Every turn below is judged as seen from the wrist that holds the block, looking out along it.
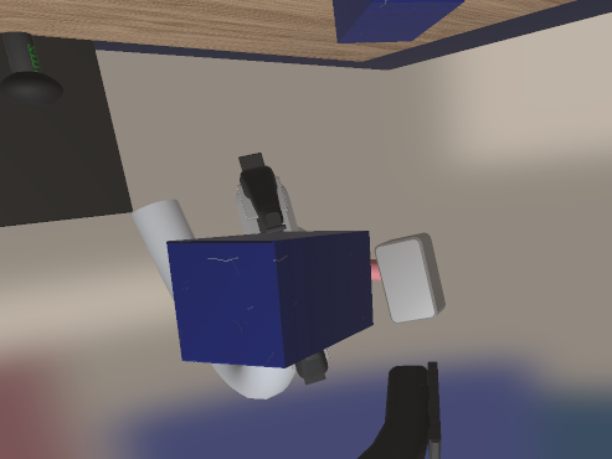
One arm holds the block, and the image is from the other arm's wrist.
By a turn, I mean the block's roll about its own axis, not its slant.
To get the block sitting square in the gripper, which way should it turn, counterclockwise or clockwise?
Clockwise
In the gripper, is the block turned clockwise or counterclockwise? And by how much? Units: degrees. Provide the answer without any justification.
10.9° counterclockwise
